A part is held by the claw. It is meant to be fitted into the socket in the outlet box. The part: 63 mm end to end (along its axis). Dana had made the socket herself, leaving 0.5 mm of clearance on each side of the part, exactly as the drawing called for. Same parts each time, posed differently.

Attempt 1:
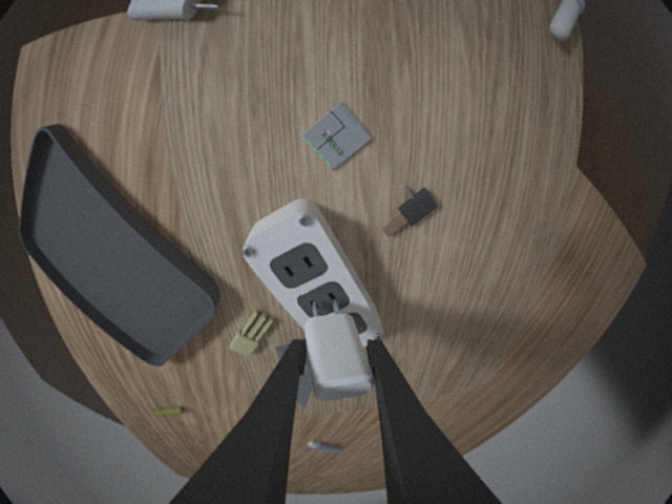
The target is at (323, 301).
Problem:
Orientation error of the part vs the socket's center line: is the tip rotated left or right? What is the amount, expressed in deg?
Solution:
5° left
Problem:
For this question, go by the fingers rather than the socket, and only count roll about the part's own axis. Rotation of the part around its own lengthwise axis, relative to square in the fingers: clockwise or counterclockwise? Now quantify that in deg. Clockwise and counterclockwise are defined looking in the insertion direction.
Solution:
0°
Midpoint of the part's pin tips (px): (324, 304)
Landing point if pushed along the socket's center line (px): (324, 301)

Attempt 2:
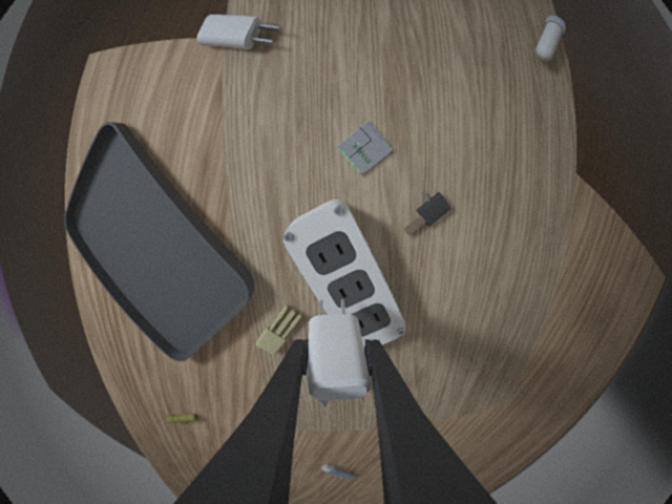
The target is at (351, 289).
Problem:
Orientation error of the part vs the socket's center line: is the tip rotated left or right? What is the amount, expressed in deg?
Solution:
4° left
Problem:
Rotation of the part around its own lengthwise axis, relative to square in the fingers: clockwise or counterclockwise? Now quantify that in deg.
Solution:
0°
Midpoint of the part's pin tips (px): (331, 303)
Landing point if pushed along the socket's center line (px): (332, 288)
